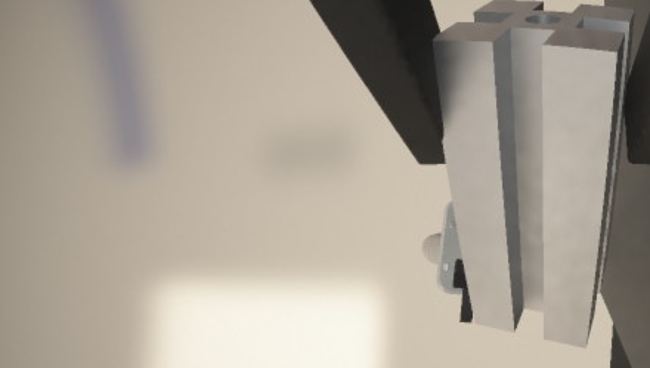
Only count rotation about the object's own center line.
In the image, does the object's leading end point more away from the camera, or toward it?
away
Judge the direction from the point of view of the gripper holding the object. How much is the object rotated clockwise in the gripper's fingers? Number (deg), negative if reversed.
+15
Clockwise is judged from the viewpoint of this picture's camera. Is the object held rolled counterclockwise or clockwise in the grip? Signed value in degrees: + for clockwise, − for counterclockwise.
+15
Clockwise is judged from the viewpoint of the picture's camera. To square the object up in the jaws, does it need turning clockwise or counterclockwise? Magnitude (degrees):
counterclockwise, 15 deg
